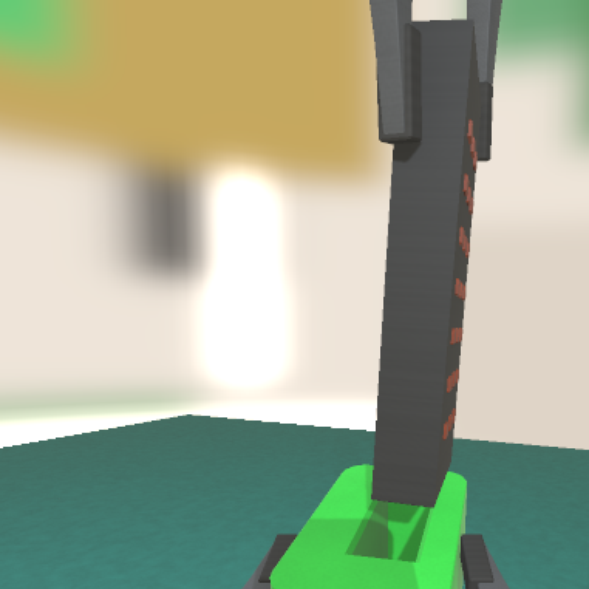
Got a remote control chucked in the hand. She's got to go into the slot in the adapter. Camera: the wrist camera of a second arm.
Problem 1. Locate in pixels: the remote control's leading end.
(416, 478)

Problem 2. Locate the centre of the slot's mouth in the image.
(399, 512)

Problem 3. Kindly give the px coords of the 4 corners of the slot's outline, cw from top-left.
(387, 477), (436, 481), (415, 559), (351, 551)

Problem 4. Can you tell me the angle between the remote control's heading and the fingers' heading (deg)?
12

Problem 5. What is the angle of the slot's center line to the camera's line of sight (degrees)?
61

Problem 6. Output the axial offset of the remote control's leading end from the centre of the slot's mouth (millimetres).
10.9

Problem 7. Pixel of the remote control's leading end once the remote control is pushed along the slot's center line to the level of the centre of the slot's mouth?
(416, 513)

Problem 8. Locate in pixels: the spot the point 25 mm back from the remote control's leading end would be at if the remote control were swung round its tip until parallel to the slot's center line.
(417, 393)

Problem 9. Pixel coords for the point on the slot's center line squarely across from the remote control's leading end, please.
(399, 478)

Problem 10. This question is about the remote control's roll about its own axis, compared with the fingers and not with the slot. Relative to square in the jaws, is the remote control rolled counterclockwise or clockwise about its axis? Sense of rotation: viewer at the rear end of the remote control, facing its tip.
Counterclockwise

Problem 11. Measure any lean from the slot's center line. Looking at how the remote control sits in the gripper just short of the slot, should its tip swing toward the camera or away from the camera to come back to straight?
Its tip should swing 8° away from the camera.

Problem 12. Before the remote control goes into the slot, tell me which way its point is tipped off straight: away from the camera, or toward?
Toward

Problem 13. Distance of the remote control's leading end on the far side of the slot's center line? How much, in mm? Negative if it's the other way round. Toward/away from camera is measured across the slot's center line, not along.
-0.2

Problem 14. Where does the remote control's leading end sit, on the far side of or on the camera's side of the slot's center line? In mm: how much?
0.2 mm to the camera's side

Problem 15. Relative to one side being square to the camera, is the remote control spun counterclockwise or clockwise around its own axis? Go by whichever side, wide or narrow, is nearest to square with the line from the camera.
Clockwise

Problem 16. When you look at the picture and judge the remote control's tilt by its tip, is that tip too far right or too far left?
The tip is too far left.

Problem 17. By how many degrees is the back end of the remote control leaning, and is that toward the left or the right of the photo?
4°, toward the right.
